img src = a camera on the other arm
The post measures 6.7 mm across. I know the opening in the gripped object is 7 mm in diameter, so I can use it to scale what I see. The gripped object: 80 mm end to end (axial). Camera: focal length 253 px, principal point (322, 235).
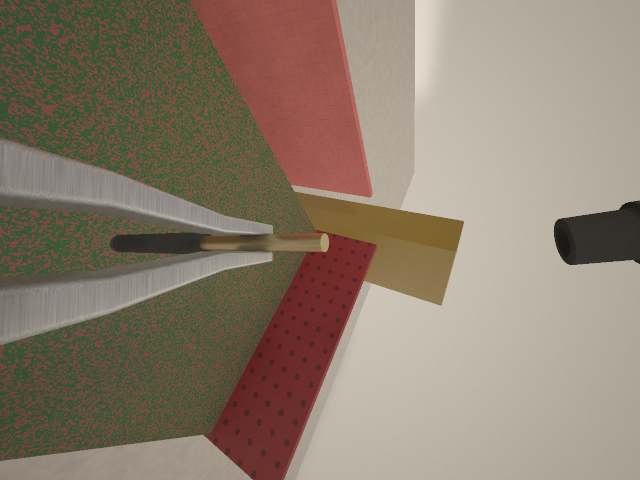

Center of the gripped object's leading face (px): (562, 241)
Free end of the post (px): (324, 242)
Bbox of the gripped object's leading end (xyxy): [553, 218, 574, 265]
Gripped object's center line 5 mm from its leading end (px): (592, 238)
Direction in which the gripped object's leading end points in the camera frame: [-0.88, 0.16, 0.45]
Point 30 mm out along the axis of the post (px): (412, 242)
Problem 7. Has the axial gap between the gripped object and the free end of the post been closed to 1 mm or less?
No
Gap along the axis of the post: 63.7 mm
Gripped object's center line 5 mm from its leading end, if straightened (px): (592, 241)
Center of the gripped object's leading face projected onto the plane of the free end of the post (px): (322, 242)
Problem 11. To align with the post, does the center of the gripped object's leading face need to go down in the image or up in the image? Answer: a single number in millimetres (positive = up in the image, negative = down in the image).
0.1
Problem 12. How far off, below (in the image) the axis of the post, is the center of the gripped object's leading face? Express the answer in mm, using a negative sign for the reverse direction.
0.1
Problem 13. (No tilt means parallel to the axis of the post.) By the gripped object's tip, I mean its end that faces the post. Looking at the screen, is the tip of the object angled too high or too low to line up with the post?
Too low
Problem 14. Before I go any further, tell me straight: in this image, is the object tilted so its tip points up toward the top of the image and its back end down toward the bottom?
No
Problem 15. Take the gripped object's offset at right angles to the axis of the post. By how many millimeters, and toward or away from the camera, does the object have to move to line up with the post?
1.8 mm away from the camera.
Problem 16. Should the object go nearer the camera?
No
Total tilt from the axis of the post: 8 degrees
